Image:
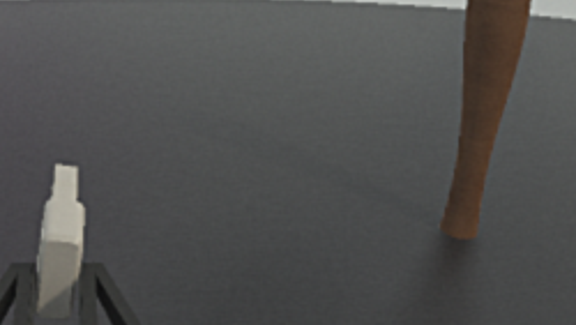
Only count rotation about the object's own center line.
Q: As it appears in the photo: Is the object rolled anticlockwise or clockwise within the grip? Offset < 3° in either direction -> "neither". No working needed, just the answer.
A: clockwise
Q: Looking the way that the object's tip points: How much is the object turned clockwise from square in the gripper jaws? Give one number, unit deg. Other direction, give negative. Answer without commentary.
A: +8
